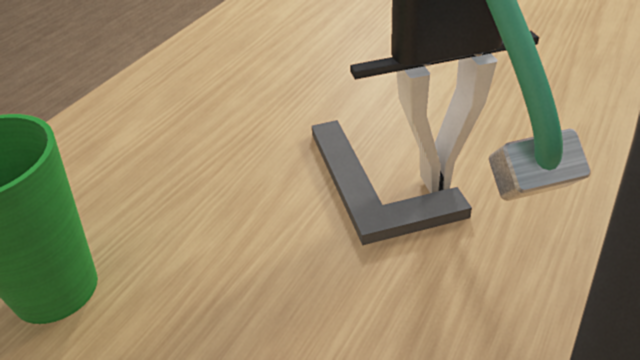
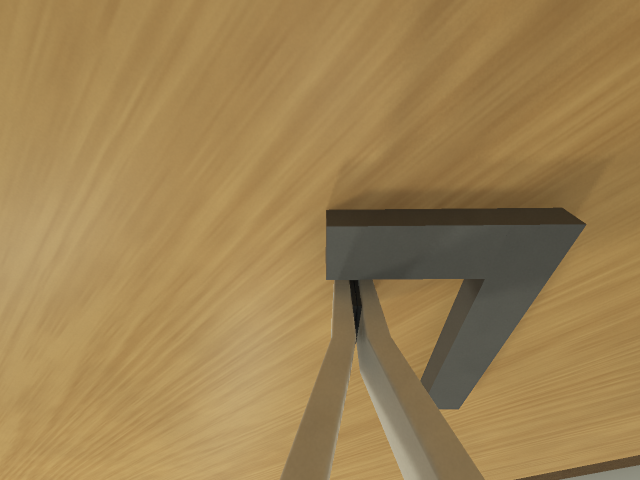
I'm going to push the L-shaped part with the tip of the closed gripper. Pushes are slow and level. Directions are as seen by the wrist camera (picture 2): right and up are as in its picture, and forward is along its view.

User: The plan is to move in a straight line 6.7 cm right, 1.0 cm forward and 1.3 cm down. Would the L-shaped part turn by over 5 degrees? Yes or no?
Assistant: No

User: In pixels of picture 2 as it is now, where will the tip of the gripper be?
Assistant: [496, 320]

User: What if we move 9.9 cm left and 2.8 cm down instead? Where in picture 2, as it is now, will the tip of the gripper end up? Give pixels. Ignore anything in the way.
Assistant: [114, 363]

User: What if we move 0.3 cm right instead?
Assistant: [359, 296]

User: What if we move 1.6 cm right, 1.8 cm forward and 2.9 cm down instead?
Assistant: [379, 348]

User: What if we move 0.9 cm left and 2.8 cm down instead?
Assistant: [328, 363]
